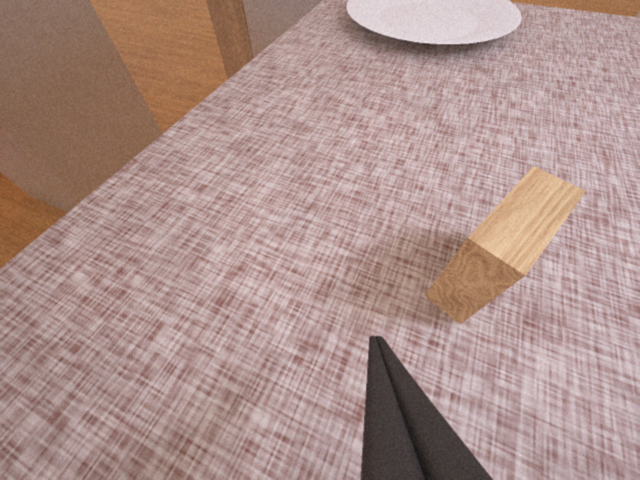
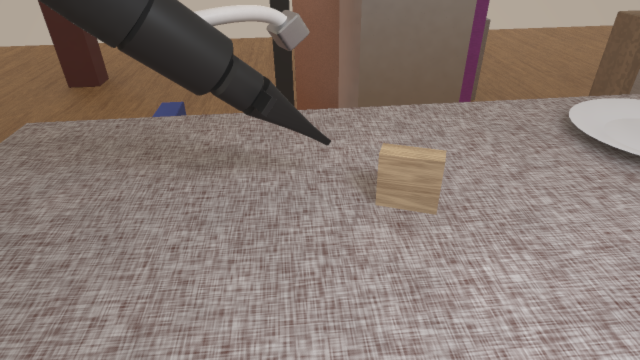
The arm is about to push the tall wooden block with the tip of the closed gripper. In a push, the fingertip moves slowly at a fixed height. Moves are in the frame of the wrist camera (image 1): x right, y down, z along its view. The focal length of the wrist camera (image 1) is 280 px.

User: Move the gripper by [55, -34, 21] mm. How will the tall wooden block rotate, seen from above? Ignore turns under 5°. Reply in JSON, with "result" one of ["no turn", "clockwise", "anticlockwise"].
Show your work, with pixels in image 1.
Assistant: The push goes from [375, 342] to [484, 252].
In image 1, it goes mostly right.
The center of mass is at [494, 249]. Projected to the push's height, it's at [520, 223].
The push's line passes through the center of mass.
Pushing right, through the center of mass, slides it with almost no turn.
Answer: {"result": "no turn"}

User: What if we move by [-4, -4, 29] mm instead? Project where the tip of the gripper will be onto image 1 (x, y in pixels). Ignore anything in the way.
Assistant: [355, 312]
